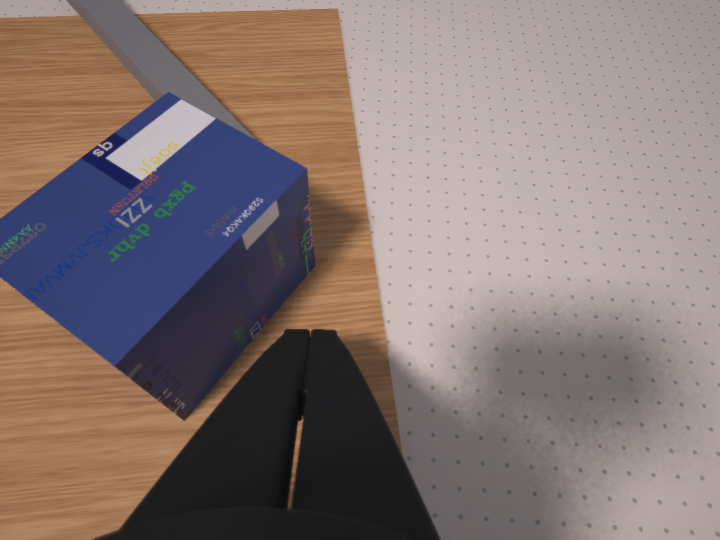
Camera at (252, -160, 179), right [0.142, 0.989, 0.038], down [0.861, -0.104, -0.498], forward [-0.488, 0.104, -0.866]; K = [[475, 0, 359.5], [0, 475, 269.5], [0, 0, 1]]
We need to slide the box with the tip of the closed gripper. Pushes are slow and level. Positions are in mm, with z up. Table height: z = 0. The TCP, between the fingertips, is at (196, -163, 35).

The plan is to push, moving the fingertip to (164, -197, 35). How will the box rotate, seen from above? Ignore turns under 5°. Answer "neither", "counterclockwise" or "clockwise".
neither

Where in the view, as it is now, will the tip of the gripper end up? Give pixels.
(201, 269)

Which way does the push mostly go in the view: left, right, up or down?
left

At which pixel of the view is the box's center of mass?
(176, 258)

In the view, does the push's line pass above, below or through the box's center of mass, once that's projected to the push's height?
Through it
